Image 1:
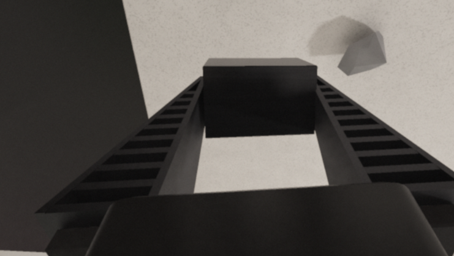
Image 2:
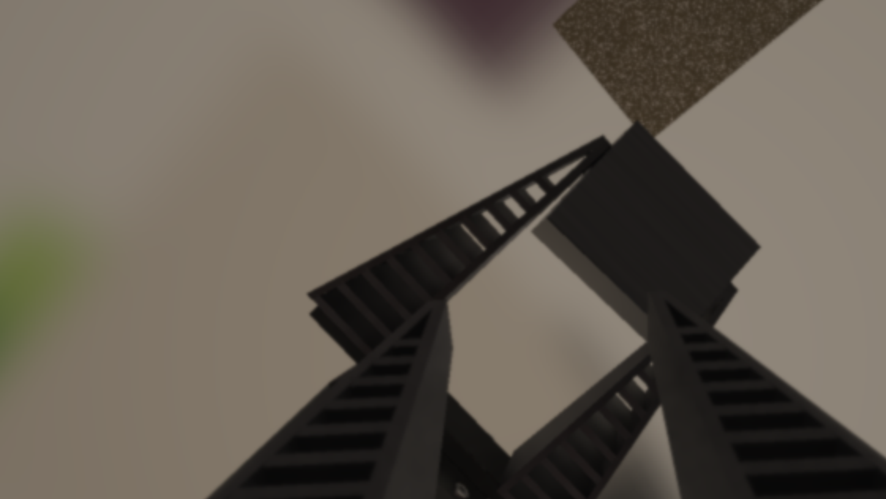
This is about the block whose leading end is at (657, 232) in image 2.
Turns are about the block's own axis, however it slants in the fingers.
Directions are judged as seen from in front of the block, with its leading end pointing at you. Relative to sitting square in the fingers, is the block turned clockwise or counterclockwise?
Counterclockwise
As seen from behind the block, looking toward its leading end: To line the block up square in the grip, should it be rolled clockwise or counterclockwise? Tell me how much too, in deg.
5 degrees counterclockwise
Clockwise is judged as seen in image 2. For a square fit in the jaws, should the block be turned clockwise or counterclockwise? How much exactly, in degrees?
5 degrees clockwise
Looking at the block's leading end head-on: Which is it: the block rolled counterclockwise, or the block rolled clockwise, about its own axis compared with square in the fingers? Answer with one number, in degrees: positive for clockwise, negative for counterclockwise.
-5
